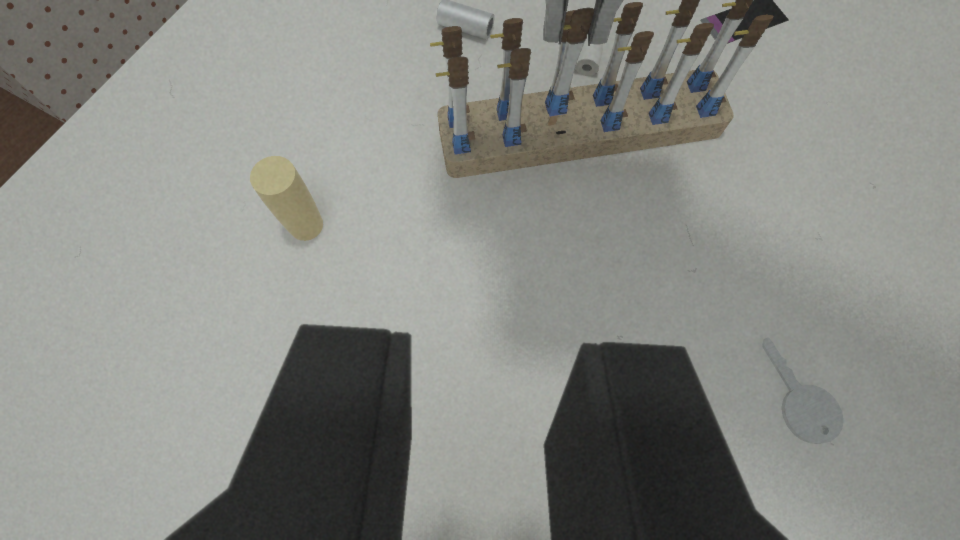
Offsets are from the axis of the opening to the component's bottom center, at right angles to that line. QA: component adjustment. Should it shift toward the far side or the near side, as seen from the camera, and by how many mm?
Far side, 3 mm

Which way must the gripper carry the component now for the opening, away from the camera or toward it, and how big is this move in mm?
Away from the camera, 3 mm.

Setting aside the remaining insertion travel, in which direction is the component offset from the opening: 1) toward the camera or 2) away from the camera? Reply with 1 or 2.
1

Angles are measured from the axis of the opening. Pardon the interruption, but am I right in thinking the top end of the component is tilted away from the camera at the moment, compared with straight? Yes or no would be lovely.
No

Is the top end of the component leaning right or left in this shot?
Right.

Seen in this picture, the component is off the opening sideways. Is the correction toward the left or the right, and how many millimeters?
Toward the right, 6 mm

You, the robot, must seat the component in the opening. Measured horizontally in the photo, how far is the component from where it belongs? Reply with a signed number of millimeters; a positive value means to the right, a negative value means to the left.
-6 mm

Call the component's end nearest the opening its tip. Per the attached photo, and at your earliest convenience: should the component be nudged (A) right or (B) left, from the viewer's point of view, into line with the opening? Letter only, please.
A
